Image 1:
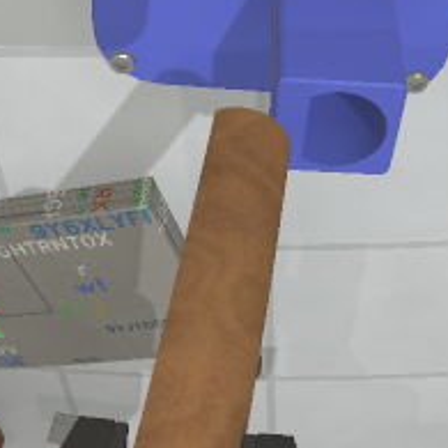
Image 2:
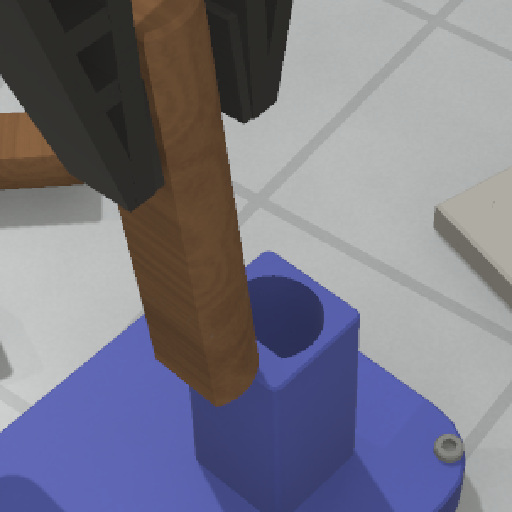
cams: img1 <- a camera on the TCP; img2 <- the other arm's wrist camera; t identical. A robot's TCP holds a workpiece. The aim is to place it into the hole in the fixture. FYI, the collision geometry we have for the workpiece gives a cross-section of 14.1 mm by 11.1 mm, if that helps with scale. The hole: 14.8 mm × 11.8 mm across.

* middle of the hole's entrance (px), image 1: (335, 130)
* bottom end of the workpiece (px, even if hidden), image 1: (241, 140)
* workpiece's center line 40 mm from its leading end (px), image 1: (191, 381)
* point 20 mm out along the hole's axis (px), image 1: (340, 238)
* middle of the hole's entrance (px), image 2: (271, 316)
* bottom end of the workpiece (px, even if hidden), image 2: (207, 365)
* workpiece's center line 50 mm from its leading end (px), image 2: (158, 125)
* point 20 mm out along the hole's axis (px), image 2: (269, 223)
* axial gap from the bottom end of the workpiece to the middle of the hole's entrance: 2.6 mm
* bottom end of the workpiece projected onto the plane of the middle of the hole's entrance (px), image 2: (208, 377)
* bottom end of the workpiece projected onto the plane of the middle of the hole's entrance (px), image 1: (242, 127)
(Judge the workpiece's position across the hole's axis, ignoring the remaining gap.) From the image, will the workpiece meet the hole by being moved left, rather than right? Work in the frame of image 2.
No
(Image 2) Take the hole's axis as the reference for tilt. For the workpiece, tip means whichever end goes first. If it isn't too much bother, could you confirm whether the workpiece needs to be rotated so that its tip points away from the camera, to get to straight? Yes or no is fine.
No
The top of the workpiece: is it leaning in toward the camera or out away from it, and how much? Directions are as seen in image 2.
In toward the camera, 4 degrees
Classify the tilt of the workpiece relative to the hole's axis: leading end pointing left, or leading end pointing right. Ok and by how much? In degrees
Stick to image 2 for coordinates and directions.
right, 4 deg
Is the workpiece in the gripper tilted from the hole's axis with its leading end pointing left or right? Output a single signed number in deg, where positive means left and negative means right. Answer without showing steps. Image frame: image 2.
-4
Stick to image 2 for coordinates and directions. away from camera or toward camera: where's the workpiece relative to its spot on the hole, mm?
toward camera, 9.8 mm
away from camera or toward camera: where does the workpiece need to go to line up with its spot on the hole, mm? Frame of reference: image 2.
away from camera, 9.8 mm
